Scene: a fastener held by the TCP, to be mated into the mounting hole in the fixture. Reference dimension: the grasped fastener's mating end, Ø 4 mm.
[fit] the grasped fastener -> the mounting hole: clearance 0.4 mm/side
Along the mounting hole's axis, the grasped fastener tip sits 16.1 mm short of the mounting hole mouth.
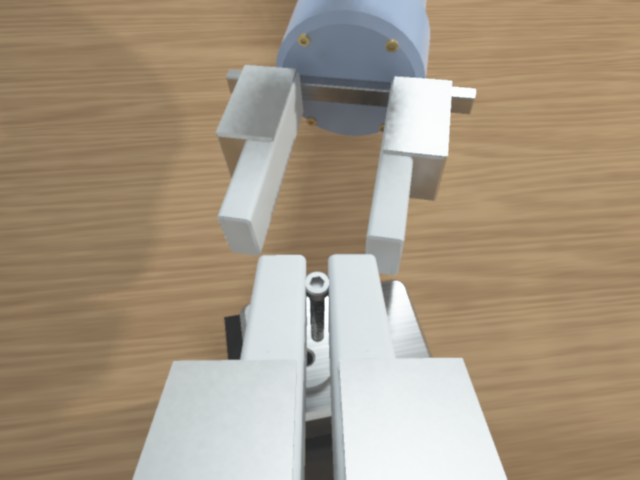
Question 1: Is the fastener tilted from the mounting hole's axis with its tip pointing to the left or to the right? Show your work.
Tip at [317, 336]
30 mm back along its center line: [317, 284]
If it were straight, that would be at [322, 280]
The difference has a component of 5.1 px to the left
At about 4.37 px/mm, that's 5.1 / 4.37 = 1.2 mm
Its upper end leans asin(1.2 / 30) = 2° that way, so its tip points to the right
Answer: Right
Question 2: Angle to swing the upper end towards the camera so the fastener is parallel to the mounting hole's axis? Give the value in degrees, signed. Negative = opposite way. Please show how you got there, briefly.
Tip at [317, 336]
30 mm back along its center line: [317, 284]
If it were straight, that would be at [322, 280]
The difference has a component of 4.9 px nearer to the camera
At about 3.74 px/mm, that's 4.9 / 3.74 = 1.3 mm
Its upper end leans asin(1.3 / 30) = 2° that way, so its tip points further from the camera
Answer: -2
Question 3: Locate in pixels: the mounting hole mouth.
[305, 357]
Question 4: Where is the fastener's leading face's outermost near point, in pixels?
[317, 342]
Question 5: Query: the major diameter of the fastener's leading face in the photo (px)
14
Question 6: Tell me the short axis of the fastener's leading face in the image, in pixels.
13
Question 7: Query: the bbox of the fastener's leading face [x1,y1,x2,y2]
[310, 329, 324, 342]
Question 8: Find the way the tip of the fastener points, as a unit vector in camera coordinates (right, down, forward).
[0.00, 0.57, 0.82]
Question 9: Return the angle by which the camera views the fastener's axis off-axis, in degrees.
22
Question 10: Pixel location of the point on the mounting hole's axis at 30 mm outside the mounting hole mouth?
[307, 311]
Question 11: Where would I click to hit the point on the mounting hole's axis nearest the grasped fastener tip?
[306, 334]
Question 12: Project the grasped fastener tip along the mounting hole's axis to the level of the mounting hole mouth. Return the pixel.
[315, 358]
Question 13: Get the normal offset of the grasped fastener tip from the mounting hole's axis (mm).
3.2
